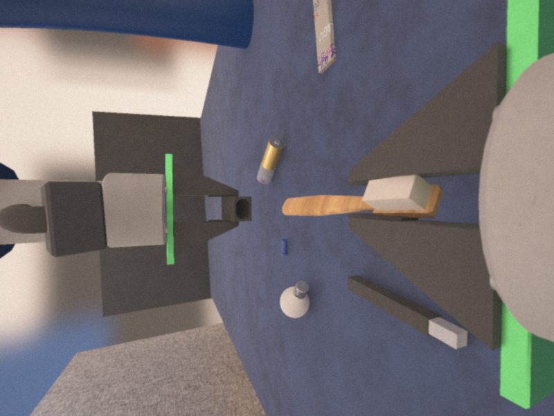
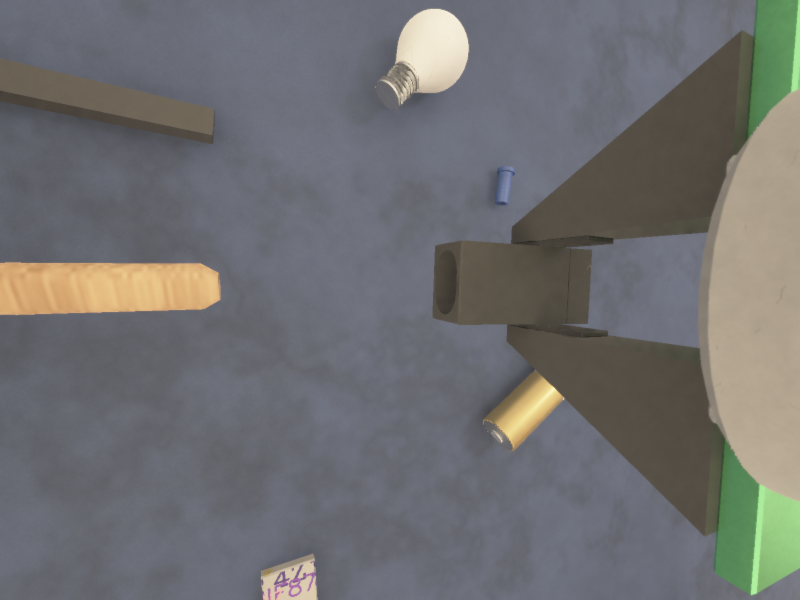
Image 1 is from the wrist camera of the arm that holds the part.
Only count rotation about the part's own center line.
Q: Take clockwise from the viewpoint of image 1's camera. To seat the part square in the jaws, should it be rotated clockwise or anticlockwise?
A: anticlockwise
